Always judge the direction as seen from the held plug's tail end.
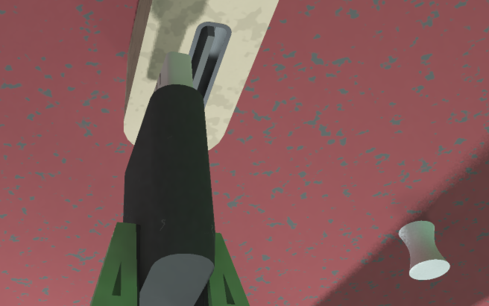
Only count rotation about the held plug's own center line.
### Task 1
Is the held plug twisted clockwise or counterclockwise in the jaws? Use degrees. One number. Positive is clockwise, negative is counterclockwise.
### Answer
0
